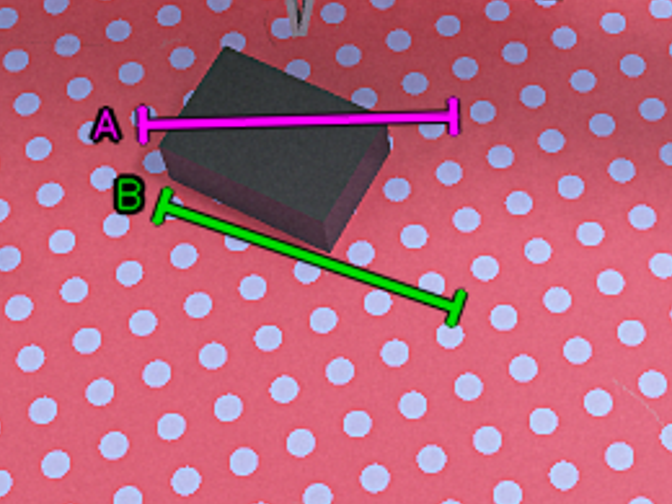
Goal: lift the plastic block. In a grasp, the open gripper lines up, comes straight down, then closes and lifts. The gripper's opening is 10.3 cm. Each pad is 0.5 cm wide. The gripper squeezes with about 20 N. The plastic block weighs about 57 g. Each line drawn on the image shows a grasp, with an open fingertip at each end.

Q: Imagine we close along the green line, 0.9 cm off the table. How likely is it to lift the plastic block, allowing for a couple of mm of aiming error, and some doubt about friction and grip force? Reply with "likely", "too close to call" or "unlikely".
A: unlikely
